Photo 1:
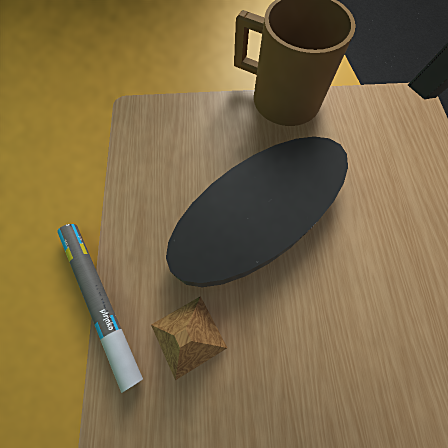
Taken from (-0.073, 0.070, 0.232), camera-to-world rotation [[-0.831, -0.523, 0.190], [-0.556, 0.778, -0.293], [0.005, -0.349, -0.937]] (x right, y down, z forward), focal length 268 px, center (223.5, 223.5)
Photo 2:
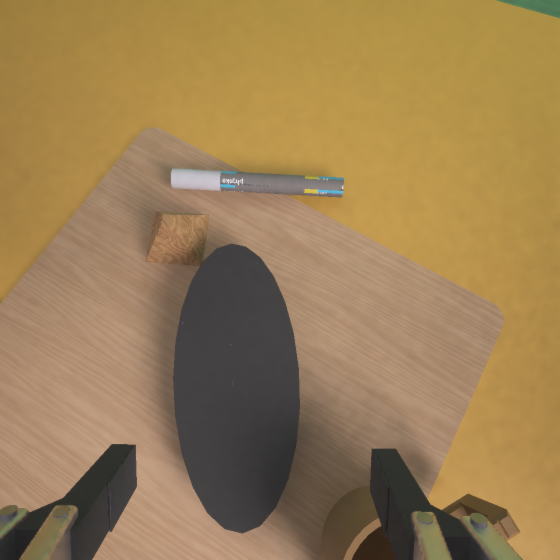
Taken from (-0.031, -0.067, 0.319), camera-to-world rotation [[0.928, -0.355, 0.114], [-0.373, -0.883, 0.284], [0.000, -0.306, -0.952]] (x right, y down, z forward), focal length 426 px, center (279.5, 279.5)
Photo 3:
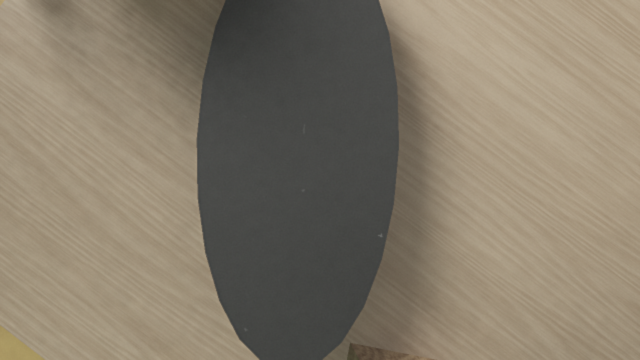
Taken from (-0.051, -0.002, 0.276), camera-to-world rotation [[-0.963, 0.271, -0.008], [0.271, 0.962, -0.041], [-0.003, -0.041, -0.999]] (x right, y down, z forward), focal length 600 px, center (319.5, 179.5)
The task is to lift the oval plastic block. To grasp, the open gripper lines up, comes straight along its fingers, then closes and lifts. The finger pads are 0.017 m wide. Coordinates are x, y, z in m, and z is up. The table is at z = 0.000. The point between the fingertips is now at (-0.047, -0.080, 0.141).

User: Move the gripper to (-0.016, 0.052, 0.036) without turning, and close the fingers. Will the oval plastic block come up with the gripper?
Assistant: No.

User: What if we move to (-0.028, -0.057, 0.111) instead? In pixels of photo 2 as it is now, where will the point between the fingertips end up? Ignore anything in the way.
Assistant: (278, 394)

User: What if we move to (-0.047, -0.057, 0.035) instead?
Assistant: (250, 411)

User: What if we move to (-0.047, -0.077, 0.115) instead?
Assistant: (254, 454)

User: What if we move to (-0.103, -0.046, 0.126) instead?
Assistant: (104, 436)

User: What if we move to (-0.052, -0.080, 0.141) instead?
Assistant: (241, 472)

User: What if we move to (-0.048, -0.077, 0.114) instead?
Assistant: (252, 454)

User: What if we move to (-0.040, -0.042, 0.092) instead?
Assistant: (246, 376)

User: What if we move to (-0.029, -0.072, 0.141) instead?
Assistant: (289, 428)
